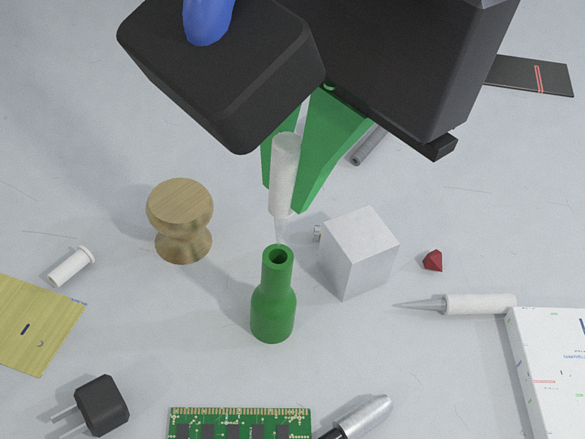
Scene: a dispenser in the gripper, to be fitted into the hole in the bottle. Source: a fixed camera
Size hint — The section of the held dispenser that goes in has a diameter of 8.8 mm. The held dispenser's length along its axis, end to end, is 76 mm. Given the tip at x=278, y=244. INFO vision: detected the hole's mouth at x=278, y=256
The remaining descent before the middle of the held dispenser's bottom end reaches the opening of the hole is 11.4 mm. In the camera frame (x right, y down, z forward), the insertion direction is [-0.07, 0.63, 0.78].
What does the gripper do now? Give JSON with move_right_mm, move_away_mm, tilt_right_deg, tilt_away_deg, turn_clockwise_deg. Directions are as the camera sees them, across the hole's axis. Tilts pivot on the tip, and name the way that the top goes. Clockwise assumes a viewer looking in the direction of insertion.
{"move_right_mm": 0.4, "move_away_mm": 0.4, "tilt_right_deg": 0, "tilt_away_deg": 0, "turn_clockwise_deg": 0}
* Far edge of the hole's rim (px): x=278, y=248
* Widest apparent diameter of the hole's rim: 19 px
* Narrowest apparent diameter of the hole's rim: 15 px
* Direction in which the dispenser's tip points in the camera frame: [-0.07, 0.62, 0.78]
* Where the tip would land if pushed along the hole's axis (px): x=277, y=256
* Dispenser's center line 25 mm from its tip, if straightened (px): x=281, y=214
